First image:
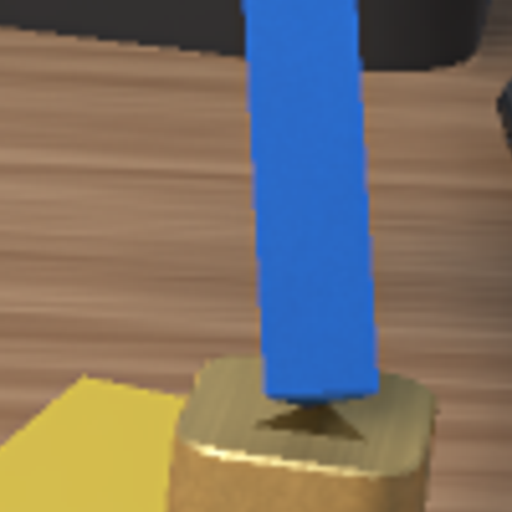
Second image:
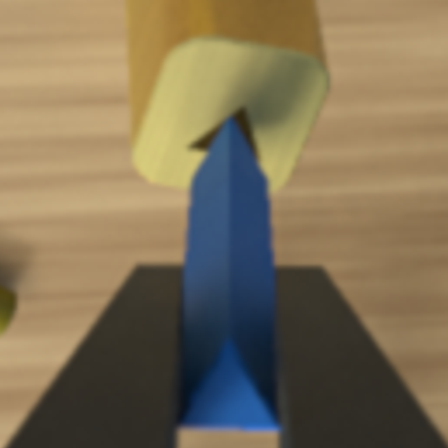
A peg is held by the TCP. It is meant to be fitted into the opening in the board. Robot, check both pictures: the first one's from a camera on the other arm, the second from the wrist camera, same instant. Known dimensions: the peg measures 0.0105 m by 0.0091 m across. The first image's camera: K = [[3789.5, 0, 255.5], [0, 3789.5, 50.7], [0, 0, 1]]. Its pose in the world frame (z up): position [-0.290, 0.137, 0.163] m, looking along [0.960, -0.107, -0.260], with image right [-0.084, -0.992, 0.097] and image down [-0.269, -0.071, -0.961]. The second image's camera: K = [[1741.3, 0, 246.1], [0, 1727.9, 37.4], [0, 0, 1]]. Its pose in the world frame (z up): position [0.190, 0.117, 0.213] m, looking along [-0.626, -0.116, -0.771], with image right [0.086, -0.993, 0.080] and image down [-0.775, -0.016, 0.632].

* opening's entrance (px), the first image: [314, 422]
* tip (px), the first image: [316, 401]
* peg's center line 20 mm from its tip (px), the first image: [304, 184]
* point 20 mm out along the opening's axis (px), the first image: [337, 214]
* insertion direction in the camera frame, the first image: [-0.10, 0.96, 0.26]
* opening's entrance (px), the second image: [230, 138]
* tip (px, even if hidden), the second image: [229, 156]
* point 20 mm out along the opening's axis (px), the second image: [242, 245]
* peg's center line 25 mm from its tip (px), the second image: [229, 215]
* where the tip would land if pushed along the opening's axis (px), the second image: [228, 144]
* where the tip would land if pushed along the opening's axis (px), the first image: [313, 426]

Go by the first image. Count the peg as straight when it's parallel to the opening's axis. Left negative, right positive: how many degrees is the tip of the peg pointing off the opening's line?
9°

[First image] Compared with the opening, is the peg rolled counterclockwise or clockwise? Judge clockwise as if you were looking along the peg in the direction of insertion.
counterclockwise

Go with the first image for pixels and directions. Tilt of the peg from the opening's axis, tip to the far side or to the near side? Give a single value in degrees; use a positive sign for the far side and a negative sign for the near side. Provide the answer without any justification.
-25

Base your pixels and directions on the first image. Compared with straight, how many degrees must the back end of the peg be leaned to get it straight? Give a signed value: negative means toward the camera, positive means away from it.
-25°
